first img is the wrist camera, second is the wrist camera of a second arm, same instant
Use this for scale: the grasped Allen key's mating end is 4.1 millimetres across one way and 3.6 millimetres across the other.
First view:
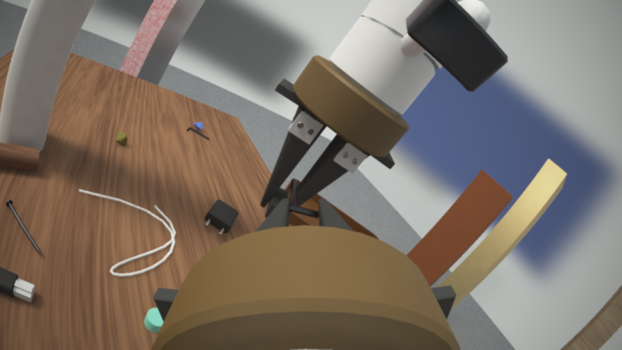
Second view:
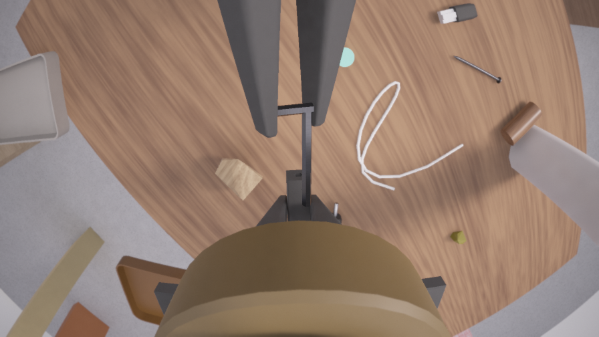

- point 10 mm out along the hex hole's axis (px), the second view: [298, 158]
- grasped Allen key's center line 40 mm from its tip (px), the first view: [293, 205]
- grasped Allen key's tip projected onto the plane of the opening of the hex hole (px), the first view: [294, 179]
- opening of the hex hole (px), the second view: [298, 174]
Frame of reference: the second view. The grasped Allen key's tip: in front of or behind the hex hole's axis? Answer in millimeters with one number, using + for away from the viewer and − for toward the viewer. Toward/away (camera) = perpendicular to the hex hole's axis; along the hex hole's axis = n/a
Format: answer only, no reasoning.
-31.1
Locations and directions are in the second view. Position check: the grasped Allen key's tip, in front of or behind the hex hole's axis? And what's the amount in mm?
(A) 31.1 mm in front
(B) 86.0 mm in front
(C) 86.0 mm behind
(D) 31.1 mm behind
A
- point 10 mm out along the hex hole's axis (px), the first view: [274, 220]
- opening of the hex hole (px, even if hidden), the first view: [275, 214]
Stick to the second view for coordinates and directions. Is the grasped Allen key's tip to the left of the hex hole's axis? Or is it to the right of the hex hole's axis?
right
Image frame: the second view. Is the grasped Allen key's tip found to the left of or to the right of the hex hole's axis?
right
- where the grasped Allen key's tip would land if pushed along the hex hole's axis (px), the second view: [306, 208]
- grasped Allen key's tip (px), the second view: [306, 204]
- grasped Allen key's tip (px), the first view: [294, 180]
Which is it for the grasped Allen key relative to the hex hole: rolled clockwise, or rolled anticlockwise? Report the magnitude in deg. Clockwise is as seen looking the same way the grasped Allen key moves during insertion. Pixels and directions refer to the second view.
Can't tell exactly from this view: somewhere between 9.0° clockwise and 38.0° anticlockwise. I'd look again from closer, or from another side.
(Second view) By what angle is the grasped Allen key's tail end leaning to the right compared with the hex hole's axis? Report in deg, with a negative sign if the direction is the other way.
-0.3
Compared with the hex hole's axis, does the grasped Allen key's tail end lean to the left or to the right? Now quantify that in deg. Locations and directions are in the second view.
left, 0.3°
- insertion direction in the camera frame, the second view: [0.01, 0.88, 0.48]
